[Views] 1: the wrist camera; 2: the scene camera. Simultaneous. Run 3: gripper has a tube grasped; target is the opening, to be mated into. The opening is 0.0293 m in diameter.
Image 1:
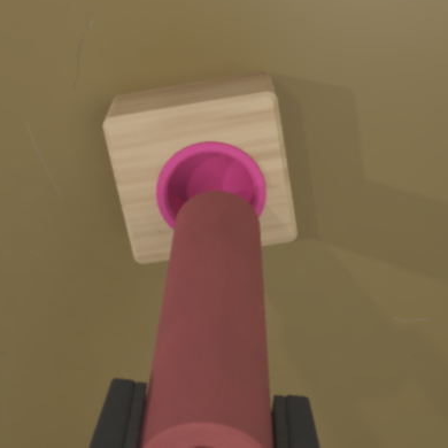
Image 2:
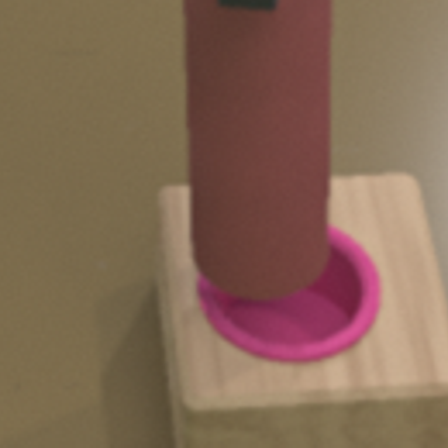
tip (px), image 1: (217, 228)
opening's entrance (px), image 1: (211, 195)
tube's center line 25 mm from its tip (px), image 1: (215, 272)
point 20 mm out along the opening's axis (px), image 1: (211, 222)
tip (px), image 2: (259, 247)
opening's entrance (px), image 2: (289, 283)
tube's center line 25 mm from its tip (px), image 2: (258, 152)
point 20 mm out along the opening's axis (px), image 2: (293, 212)
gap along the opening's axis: 11.9 mm
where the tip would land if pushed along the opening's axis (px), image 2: (257, 288)
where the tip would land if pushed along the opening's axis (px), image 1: (217, 212)
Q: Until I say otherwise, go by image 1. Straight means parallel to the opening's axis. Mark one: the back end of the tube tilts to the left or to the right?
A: left
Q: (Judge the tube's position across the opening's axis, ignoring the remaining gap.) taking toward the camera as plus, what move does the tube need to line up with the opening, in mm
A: +6.2 mm
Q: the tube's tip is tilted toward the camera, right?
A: yes
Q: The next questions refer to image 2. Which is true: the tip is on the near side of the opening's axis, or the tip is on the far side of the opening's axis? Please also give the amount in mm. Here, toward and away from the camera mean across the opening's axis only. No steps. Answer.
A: 2.0 mm to the near side
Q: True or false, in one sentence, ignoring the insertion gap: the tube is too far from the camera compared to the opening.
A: False, it is not too far from the camera.
